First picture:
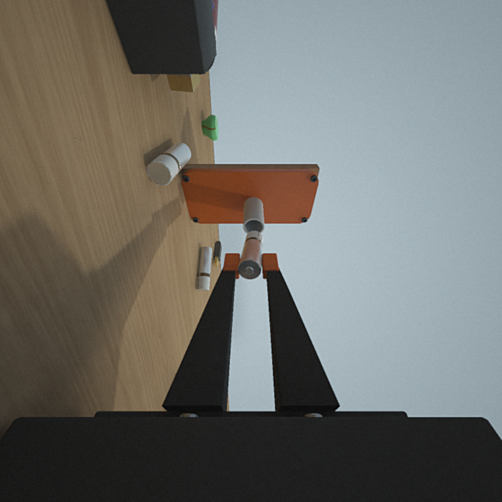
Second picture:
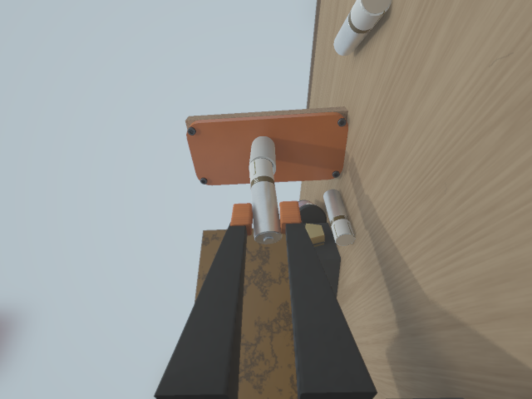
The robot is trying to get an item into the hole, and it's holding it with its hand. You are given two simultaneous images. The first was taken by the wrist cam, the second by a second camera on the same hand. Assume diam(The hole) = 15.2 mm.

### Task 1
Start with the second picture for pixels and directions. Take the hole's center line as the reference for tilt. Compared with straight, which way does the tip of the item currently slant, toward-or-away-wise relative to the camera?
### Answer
Toward the camera
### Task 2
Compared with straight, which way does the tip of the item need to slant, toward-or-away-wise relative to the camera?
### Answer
Away from the camera
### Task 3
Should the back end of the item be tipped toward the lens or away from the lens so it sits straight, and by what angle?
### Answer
Toward the lens, 18.2°
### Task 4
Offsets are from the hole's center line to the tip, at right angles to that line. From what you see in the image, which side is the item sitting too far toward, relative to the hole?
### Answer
The left
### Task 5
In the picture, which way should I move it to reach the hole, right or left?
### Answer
right
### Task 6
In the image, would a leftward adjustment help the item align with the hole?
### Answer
No
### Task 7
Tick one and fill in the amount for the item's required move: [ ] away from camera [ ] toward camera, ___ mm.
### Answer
Away from camera, 5.8 mm
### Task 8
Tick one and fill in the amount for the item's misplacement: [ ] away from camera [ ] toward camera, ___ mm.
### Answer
Toward camera, 5.8 mm
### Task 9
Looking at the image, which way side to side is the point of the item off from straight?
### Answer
Left
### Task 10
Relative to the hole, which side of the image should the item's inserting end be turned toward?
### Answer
Right
